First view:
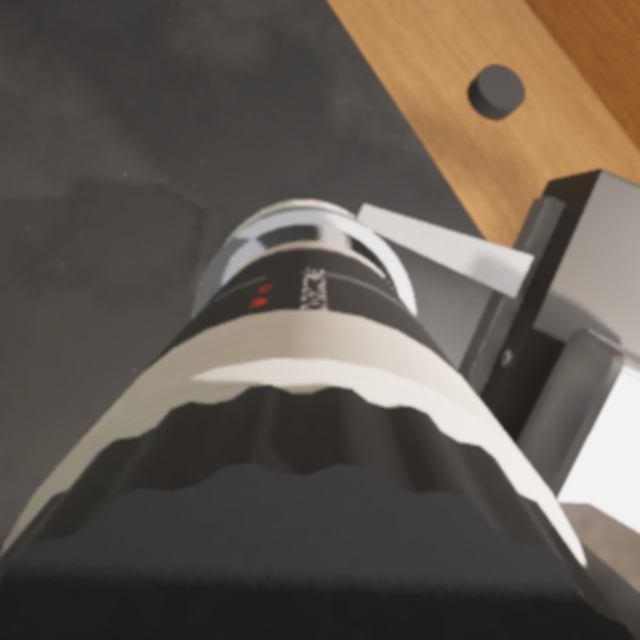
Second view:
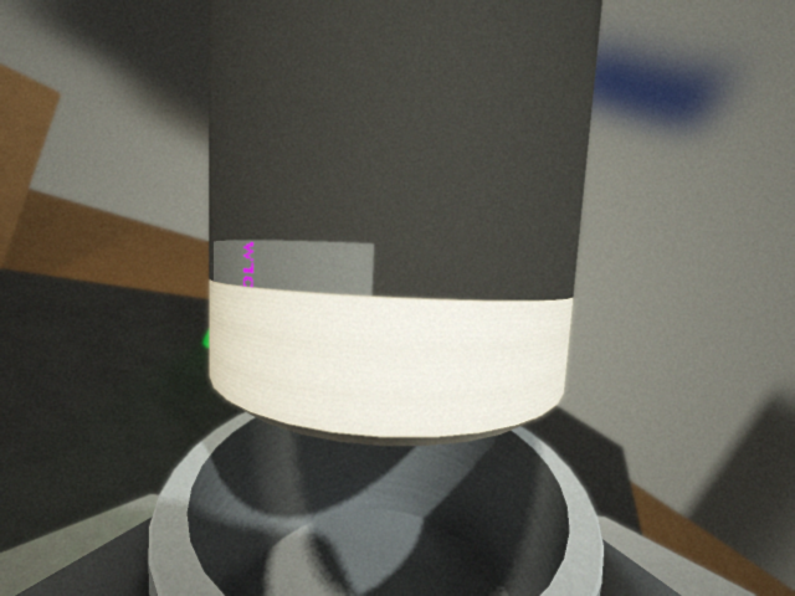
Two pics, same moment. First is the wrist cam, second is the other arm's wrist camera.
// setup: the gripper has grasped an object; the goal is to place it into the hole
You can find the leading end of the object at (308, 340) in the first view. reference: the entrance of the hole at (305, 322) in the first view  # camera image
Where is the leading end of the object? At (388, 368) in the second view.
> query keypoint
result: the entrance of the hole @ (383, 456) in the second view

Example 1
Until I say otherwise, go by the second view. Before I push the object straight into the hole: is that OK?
Yes. It's lined up and straight, so push it straight in.
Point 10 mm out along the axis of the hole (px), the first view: (306, 332)
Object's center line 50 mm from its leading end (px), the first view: (304, 426)
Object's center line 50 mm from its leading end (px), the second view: (403, 59)
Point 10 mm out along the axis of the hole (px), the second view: (387, 403)
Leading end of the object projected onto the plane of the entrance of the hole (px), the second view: (383, 458)
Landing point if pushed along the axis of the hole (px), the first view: (307, 323)
